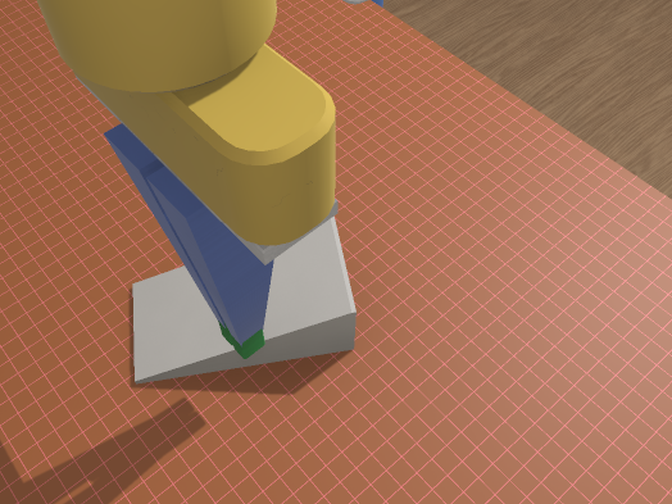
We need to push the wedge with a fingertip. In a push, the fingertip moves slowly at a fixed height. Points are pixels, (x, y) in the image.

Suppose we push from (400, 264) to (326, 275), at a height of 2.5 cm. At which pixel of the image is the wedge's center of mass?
(267, 299)

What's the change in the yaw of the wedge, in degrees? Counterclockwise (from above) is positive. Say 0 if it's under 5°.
0
